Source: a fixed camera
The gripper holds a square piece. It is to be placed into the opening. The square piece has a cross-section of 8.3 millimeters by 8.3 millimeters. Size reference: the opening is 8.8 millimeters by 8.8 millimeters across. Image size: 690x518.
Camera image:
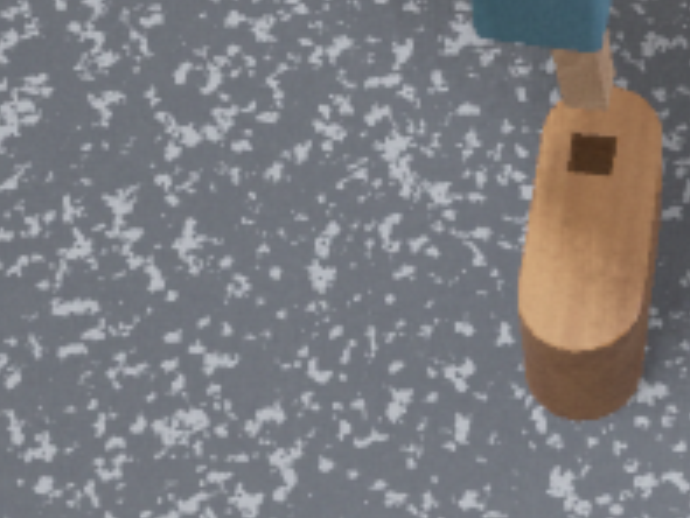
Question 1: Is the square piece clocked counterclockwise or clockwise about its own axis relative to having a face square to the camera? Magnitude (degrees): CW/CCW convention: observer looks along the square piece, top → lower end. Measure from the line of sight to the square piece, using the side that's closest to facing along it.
20 degrees clockwise

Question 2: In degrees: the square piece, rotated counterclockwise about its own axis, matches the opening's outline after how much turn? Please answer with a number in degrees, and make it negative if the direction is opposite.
2

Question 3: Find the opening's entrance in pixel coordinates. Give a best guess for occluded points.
[591, 153]

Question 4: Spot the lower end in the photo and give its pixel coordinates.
[589, 90]

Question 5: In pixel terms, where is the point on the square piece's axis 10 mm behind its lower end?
[584, 65]

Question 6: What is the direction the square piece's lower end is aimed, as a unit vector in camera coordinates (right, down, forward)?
[-0.01, 0.47, 0.88]

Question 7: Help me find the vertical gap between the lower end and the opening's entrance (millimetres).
25

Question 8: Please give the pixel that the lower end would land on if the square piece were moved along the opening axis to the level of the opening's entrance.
[591, 153]

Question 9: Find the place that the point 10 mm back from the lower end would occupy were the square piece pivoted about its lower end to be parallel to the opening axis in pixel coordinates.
[588, 62]

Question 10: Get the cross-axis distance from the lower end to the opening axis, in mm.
0
